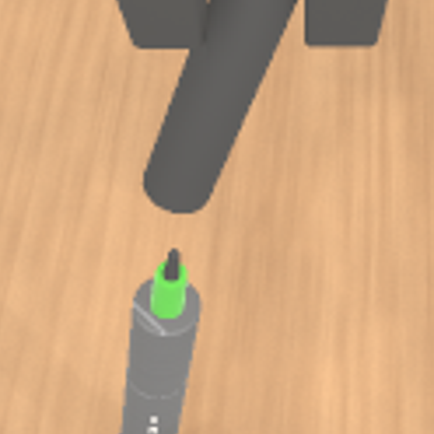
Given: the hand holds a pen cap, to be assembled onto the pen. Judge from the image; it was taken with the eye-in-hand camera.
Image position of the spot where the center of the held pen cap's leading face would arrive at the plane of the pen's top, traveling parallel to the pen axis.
(167, 255)
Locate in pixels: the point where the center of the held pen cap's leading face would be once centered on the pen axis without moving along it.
(183, 184)
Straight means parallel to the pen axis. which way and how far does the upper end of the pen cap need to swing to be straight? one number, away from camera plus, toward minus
-5°
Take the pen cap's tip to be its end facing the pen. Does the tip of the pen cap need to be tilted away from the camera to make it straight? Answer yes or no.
yes
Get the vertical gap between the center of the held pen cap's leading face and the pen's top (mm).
22.2 mm
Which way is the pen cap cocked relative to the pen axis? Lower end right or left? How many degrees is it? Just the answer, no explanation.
left, 9°
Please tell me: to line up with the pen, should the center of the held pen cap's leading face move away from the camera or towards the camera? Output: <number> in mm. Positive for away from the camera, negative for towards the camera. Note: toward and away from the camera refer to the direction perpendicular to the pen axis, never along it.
0.6
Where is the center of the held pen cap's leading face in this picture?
(176, 186)
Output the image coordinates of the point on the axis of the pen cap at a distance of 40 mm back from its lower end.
(247, 13)
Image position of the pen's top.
(174, 253)
